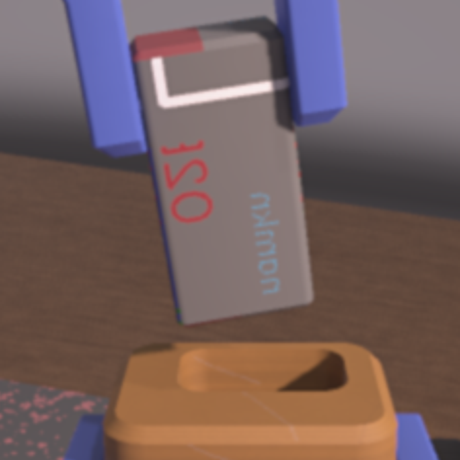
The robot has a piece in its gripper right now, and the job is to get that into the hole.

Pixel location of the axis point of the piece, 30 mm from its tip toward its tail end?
(210, 79)
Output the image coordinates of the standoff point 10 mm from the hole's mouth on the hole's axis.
(262, 300)
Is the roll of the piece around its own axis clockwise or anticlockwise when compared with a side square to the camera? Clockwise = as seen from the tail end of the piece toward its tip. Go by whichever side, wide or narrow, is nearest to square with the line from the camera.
Anticlockwise
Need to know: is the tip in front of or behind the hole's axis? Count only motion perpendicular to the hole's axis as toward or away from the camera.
In front
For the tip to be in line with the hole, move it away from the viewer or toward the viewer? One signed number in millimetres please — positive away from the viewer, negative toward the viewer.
6
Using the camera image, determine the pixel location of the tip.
(242, 303)
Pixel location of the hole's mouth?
(262, 369)
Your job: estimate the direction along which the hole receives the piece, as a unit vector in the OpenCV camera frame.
[0.00, 0.95, 0.30]
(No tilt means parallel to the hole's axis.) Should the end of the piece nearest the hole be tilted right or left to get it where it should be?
left
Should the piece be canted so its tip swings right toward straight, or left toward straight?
Left
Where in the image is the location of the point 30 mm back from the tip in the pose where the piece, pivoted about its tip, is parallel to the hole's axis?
(241, 70)
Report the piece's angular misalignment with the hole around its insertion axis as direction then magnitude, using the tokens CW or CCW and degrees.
CCW 7
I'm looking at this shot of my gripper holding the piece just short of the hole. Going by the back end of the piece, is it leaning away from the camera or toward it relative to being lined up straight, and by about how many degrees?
Toward the camera, 8°
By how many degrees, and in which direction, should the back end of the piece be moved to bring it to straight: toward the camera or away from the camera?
8°, away from the camera
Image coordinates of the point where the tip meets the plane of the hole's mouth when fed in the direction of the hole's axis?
(242, 386)
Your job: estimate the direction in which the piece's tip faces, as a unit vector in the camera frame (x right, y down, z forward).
[0.12, 0.89, 0.43]
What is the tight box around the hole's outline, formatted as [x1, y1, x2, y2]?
[177, 348, 348, 391]
